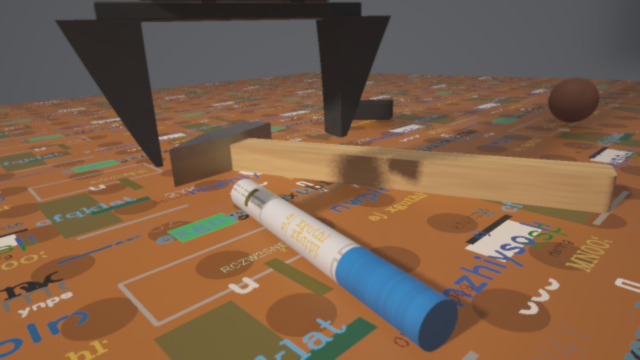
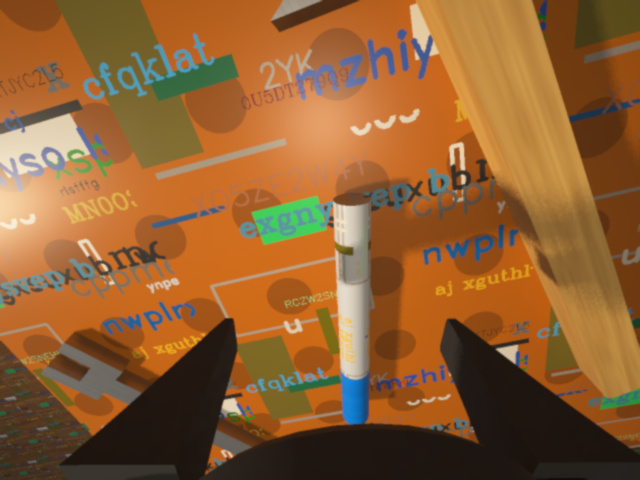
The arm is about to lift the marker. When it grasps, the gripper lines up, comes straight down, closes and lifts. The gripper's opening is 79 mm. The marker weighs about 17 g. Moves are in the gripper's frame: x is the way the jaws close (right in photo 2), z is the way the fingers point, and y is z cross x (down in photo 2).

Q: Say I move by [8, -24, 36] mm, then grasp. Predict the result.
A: It's held firmly, and lifts cleanly.

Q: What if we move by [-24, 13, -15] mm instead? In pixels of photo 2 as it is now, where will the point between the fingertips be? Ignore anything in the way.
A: [273, 391]
